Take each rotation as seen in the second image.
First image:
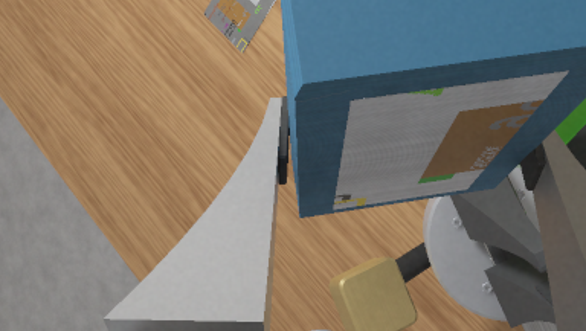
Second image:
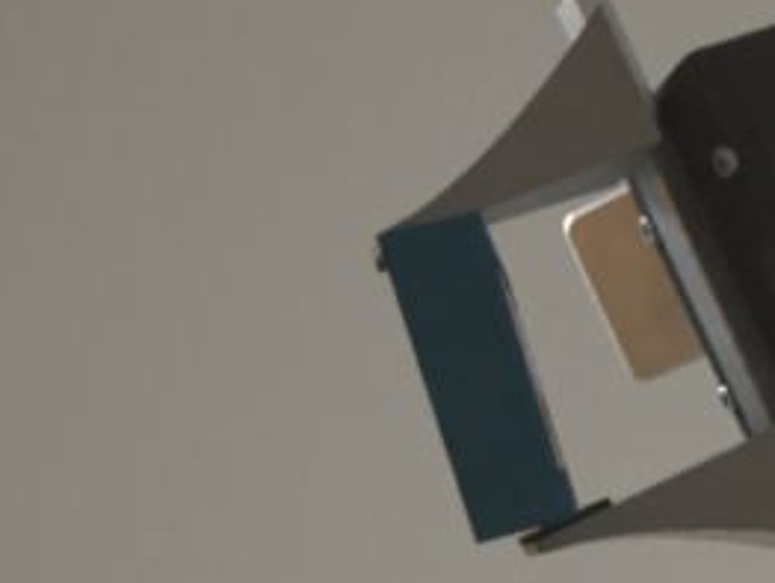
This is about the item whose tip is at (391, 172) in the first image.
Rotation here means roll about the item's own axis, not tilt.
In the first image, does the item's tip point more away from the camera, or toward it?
away

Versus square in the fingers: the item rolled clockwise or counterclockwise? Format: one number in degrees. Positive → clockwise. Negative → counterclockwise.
+10
